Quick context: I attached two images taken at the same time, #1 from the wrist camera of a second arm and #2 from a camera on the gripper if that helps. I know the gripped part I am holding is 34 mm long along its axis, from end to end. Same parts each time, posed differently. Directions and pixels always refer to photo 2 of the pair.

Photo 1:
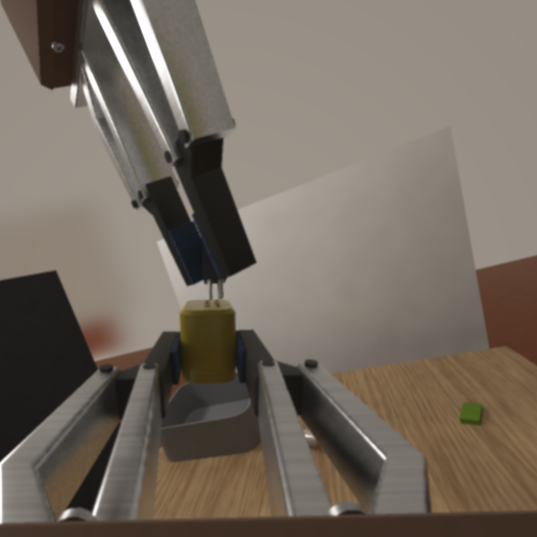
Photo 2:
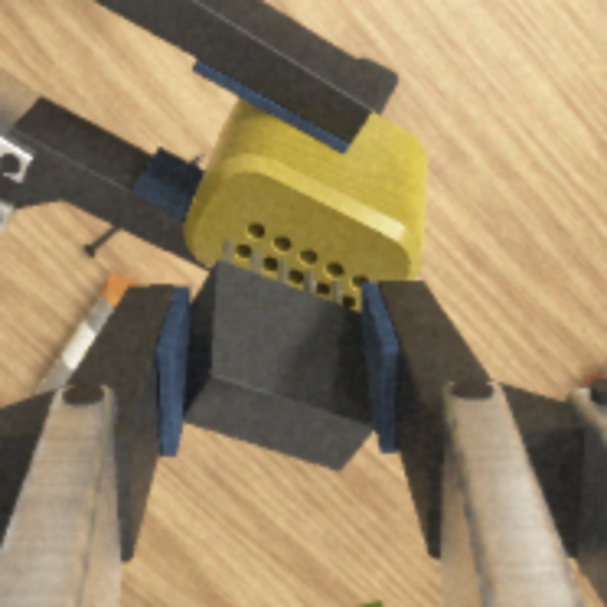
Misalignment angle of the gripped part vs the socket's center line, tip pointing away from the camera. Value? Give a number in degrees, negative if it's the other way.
-2
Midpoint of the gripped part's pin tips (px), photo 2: (276, 274)

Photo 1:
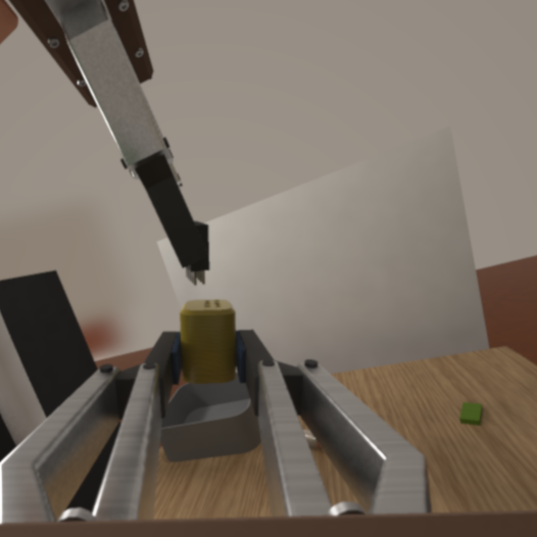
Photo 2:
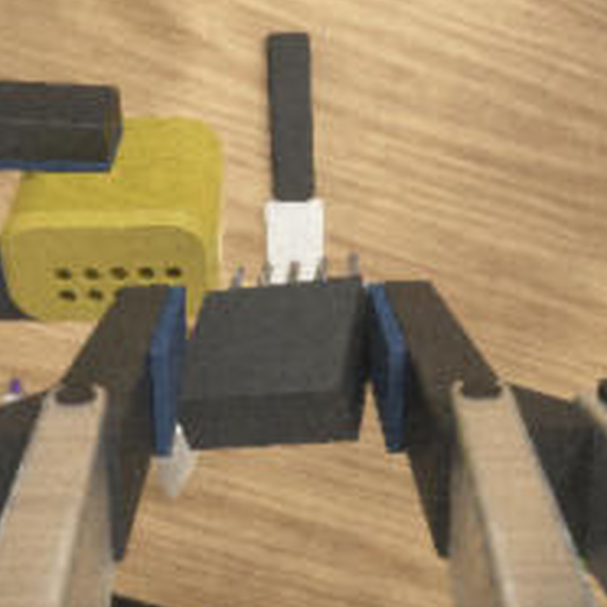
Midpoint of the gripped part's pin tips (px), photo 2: (299, 276)

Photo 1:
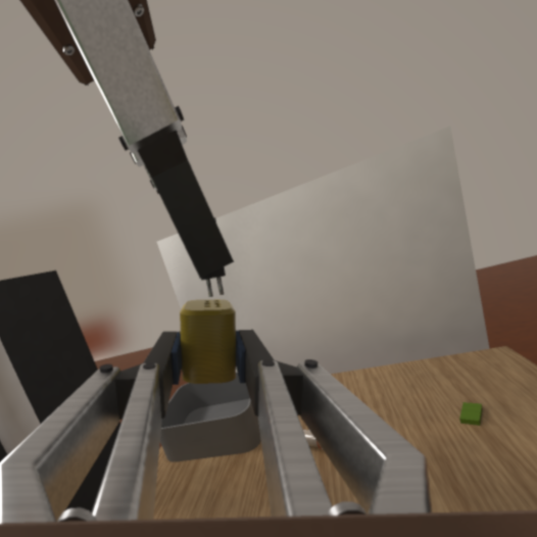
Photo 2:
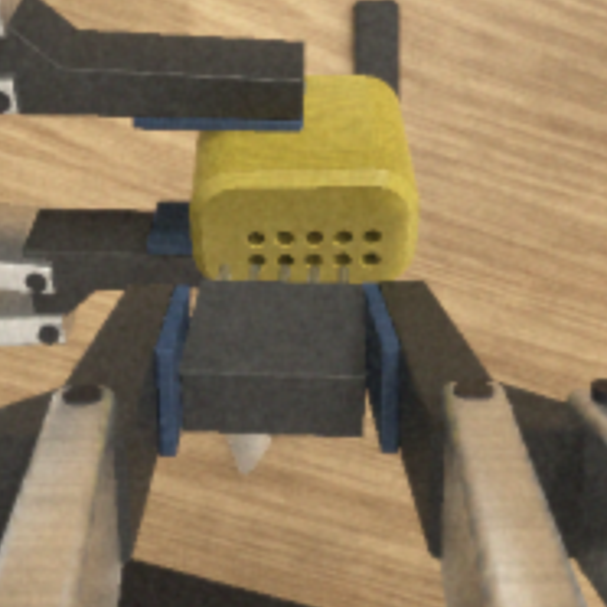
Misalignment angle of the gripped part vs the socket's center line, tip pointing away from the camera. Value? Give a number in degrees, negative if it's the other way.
10
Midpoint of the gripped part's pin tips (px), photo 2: (284, 282)

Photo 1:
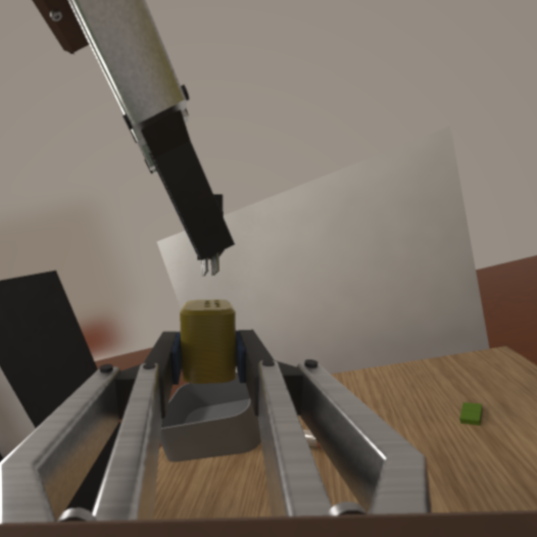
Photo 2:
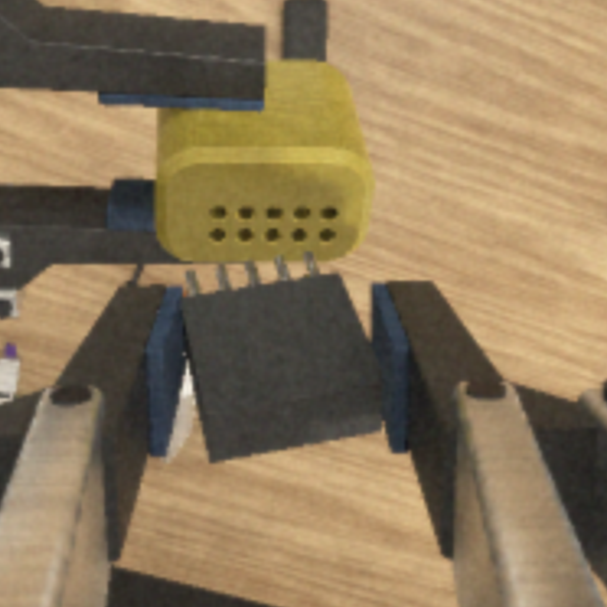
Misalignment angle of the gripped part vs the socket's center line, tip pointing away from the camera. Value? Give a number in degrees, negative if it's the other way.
-1
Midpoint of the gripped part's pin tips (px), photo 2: (250, 275)

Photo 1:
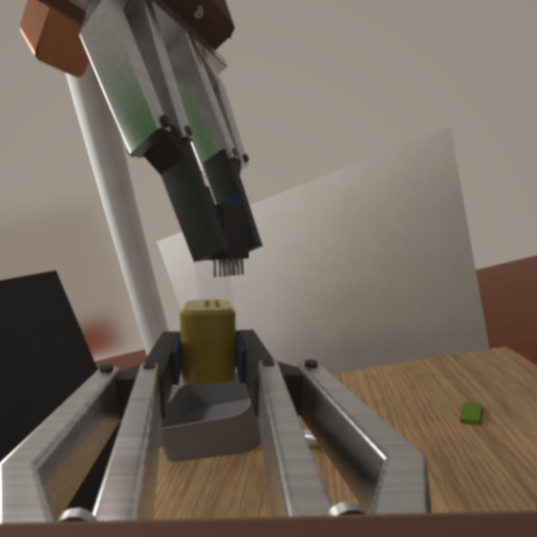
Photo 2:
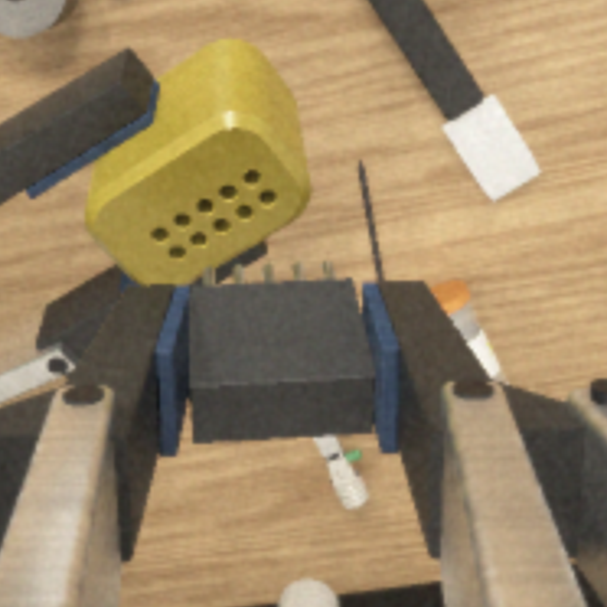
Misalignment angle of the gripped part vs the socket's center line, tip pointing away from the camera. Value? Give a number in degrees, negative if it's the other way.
3
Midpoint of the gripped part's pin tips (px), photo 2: (268, 280)
